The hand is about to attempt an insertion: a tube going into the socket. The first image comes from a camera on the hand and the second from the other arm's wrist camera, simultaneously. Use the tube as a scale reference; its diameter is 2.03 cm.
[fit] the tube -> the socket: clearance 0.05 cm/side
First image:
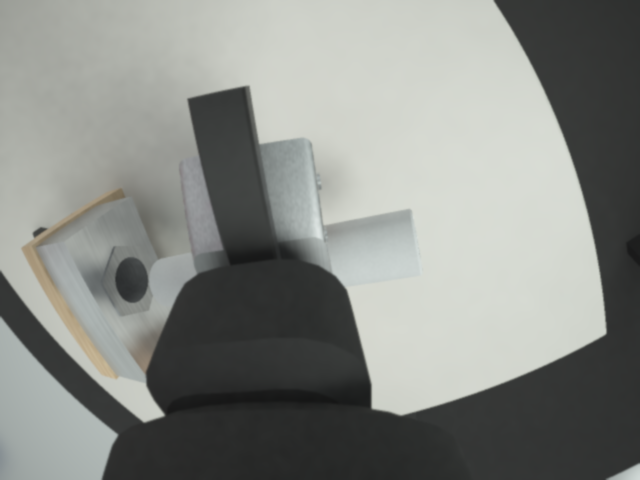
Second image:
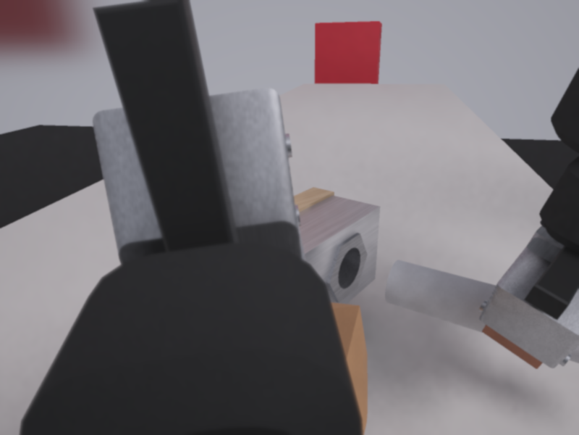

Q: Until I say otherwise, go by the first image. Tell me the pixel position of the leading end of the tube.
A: (167, 282)

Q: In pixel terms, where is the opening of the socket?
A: (132, 279)

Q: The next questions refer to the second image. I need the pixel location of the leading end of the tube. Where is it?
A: (393, 281)

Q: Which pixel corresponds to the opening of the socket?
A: (349, 268)

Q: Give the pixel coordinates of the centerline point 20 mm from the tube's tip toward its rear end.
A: (437, 293)

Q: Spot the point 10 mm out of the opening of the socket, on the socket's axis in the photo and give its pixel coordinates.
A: (367, 274)

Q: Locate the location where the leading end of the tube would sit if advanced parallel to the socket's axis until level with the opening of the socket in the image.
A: (349, 266)

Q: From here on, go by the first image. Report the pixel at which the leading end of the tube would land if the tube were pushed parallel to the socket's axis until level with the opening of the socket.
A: (131, 282)

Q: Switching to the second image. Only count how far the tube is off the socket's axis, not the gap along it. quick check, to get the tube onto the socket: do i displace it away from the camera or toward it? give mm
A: away from the camera, 1 mm

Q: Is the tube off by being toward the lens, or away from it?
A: Toward the lens, 1 mm.

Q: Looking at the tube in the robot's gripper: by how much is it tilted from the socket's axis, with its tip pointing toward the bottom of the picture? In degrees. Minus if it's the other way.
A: 3

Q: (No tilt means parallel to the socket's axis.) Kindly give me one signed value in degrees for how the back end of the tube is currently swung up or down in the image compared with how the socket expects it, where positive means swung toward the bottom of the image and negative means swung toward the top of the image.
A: -3°

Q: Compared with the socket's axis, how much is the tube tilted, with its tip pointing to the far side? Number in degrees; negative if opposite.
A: -5

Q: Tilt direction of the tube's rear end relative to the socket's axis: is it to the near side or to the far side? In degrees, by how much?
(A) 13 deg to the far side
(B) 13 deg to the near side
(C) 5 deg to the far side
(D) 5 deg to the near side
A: C
